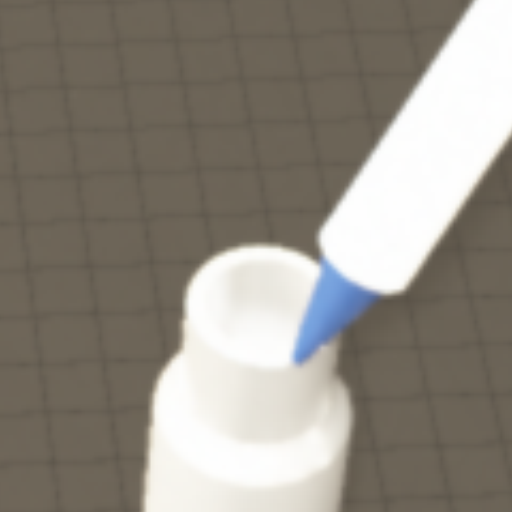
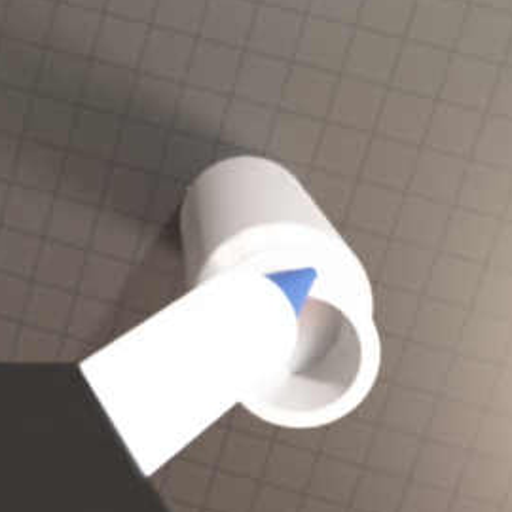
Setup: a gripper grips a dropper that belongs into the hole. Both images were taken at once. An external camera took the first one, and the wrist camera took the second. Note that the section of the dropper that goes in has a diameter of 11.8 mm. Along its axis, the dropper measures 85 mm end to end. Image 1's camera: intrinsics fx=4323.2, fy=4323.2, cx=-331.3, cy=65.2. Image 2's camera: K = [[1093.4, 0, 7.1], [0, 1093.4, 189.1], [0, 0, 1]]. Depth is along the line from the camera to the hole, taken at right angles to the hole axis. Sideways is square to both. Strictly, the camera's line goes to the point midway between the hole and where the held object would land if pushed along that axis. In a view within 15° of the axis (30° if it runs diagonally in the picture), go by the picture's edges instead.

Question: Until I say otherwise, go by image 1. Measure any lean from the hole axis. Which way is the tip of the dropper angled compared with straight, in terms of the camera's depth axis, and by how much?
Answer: Toward the camera, 24°

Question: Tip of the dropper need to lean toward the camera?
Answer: No

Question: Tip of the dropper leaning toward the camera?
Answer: Yes

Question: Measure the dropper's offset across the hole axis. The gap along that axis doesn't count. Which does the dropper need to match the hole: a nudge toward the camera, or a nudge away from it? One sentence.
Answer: It needs a nudge away from the camera.

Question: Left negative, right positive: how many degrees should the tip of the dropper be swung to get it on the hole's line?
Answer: 24°

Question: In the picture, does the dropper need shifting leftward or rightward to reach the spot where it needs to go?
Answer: It needs shifting leftward.

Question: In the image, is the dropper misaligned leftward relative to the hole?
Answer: No
